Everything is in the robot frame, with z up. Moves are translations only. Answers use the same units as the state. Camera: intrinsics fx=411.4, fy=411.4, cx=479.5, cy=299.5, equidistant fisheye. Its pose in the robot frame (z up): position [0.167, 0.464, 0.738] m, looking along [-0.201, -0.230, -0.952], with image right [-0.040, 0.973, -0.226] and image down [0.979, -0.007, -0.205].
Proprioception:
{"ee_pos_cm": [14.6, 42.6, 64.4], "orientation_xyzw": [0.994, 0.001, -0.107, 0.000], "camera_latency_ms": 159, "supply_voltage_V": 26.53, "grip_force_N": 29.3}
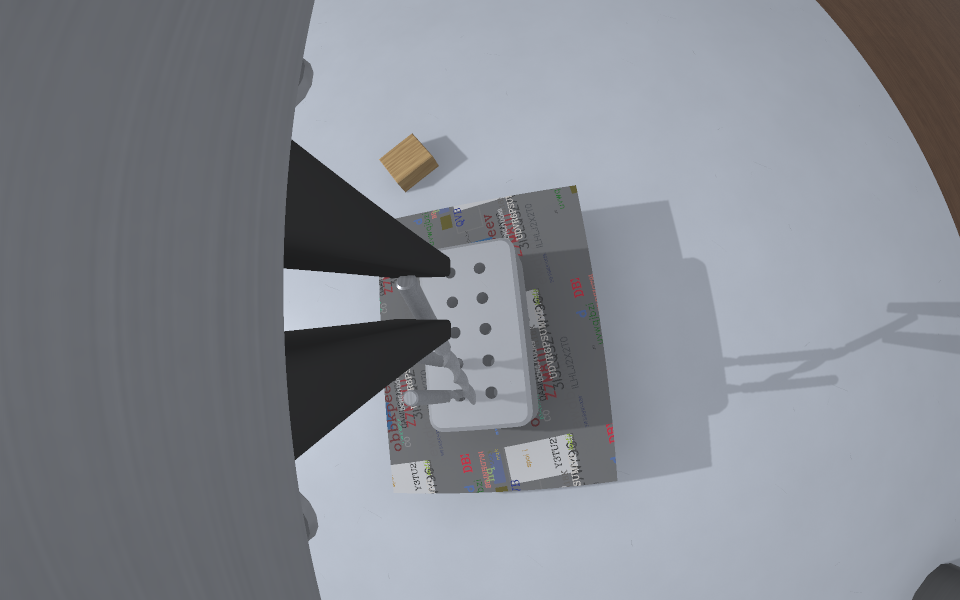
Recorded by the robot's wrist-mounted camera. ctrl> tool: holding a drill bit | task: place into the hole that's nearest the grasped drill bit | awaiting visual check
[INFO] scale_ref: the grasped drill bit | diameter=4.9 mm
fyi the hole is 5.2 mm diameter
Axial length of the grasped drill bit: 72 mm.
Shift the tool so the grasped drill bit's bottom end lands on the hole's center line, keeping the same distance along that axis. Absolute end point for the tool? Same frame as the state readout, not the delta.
[14.3, 43.0, 64.4]
